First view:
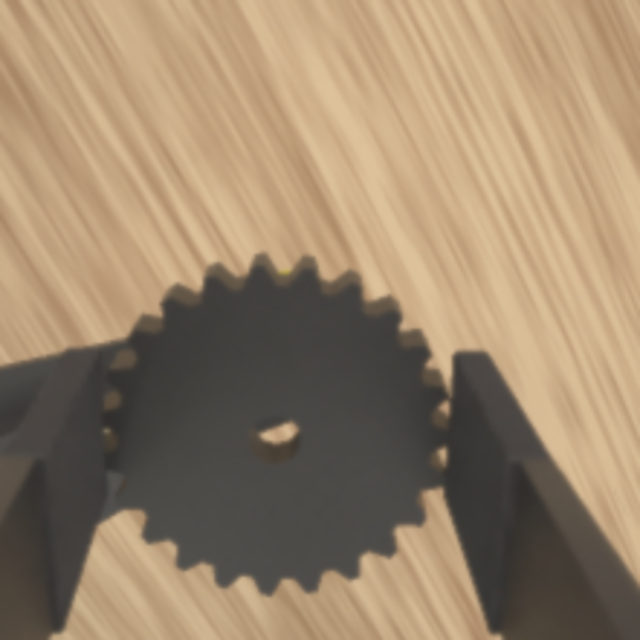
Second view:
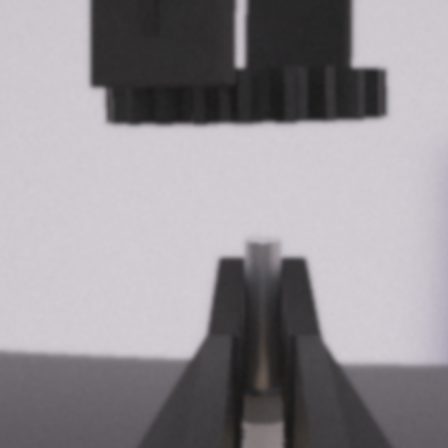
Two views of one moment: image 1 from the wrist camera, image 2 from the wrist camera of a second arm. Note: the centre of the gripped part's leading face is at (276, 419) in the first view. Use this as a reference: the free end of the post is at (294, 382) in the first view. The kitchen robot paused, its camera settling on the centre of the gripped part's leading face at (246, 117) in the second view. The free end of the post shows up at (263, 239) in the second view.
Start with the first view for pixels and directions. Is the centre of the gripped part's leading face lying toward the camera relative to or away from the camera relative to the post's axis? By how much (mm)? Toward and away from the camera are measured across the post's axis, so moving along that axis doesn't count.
2.3 mm toward

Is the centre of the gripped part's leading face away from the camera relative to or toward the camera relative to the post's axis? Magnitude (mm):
2.3 mm toward

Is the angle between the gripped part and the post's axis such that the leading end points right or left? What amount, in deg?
1 degree right

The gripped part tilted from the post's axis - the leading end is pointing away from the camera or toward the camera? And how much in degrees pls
1 degree away

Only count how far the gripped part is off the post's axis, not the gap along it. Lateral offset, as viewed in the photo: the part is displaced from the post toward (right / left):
Left

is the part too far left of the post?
yes
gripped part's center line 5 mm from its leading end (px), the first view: (275, 430)
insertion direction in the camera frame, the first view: [0.00, -0.32, 0.95]
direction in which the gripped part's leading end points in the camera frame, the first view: [0.03, -0.31, 0.95]
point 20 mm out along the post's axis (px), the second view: (263, 140)
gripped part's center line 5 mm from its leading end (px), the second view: (246, 91)
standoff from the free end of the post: 24.8 mm
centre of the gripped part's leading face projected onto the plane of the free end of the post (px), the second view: (246, 241)
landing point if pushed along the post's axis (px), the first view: (276, 370)
